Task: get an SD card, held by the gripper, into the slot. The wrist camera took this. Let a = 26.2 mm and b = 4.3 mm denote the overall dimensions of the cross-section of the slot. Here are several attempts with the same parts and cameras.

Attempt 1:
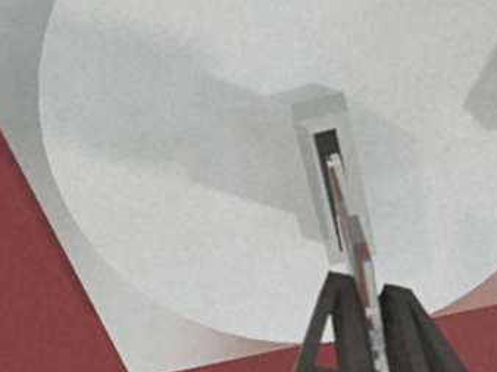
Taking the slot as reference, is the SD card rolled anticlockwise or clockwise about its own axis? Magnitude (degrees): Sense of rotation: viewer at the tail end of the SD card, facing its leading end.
clockwise, 2°

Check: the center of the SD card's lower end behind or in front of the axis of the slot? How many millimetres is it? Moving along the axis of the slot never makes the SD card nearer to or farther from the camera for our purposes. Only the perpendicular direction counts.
behind, 0.2 mm

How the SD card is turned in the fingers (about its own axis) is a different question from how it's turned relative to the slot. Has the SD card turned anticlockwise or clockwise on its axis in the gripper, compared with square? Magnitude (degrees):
anticlockwise, 28°

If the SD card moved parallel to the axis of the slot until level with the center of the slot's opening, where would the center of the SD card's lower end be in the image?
[338, 194]

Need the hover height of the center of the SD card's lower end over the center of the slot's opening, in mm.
6.8 mm

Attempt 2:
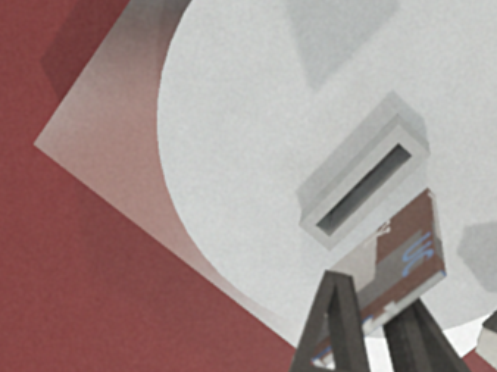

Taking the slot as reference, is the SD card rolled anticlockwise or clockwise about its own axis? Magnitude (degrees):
clockwise, 4°

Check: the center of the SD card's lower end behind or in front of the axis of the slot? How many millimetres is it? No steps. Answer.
in front, 3.5 mm

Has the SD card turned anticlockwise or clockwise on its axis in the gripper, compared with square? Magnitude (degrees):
clockwise, 28°

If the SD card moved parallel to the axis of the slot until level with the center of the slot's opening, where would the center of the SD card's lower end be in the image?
[379, 176]

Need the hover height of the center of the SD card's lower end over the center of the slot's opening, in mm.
28.4 mm

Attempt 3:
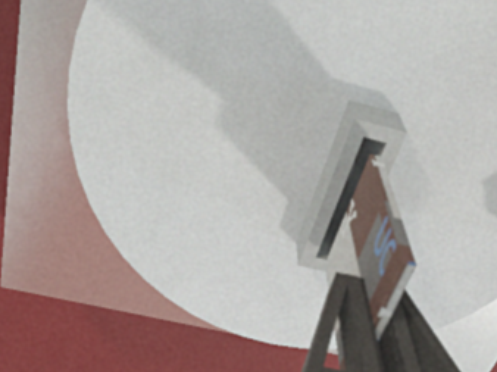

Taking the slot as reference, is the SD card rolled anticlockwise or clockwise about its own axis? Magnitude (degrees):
0°

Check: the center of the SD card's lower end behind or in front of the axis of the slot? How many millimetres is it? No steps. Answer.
0.0 mm

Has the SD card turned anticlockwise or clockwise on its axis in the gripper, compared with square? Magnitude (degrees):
0°

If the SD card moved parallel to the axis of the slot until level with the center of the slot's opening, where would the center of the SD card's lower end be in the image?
[349, 203]

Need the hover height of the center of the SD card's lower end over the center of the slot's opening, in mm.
3.7 mm

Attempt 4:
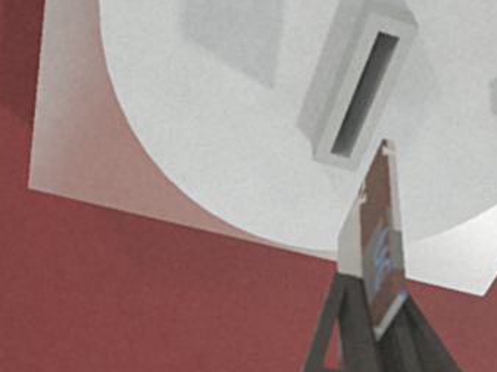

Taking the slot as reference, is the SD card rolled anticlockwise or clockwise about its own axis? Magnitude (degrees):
anticlockwise, 3°

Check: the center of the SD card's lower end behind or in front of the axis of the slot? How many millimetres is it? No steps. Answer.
behind, 5.0 mm

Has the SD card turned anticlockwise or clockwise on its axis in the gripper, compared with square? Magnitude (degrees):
anticlockwise, 3°

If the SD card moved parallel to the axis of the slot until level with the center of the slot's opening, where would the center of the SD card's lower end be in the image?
[350, 125]

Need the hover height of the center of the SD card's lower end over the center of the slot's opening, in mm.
24.4 mm

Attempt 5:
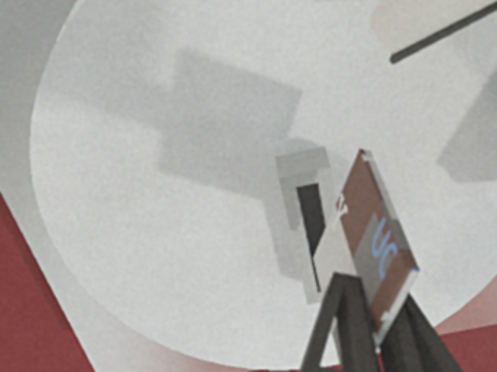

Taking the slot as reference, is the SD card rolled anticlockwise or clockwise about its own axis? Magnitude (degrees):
clockwise, 28°

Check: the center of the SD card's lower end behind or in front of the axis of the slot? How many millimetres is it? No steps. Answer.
in front, 11.4 mm

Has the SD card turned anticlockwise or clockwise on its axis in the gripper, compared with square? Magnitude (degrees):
0°

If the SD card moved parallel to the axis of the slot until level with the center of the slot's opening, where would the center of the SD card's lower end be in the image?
[334, 185]

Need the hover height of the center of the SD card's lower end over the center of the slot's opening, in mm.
7.2 mm

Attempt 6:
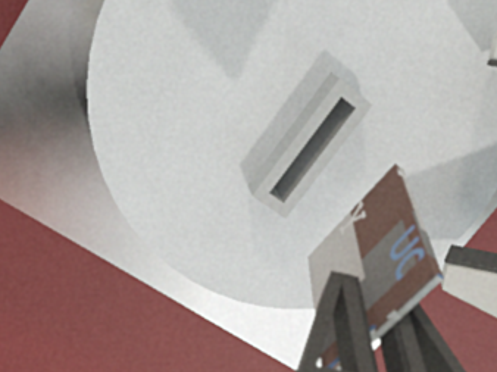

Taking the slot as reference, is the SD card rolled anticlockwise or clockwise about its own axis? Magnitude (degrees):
anticlockwise, 2°

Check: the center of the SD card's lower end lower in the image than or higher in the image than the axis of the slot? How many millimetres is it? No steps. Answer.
lower, 2.4 mm

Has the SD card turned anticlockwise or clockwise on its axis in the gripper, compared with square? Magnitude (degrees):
clockwise, 21°

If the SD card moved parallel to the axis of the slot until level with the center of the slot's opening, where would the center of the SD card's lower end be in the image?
[310, 161]

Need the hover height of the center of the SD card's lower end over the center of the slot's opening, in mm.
35.0 mm

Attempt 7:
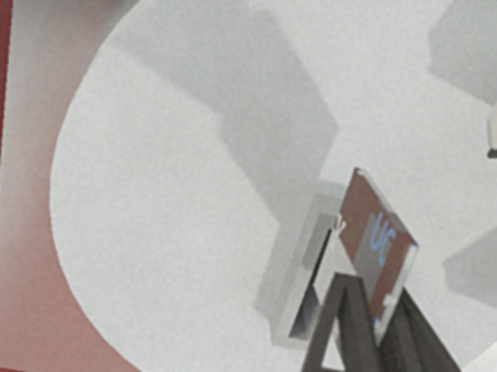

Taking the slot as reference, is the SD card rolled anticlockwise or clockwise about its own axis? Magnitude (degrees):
0°

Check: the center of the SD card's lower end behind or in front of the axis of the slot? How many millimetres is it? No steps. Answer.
in front, 12.7 mm

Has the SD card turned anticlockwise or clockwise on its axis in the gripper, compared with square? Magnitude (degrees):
0°

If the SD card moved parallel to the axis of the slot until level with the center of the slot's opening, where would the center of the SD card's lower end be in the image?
[337, 225]

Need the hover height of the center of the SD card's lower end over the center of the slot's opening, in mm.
1.5 mm

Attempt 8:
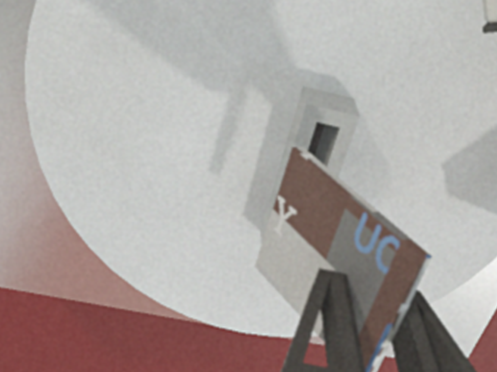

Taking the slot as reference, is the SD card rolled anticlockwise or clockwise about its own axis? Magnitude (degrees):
clockwise, 2°

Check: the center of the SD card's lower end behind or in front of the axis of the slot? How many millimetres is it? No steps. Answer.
in front, 2.2 mm

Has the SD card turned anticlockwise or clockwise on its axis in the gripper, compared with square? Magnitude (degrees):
anticlockwise, 1°

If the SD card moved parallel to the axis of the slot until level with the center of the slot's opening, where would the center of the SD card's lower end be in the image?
[274, 182]

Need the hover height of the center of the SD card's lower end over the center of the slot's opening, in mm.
9.6 mm
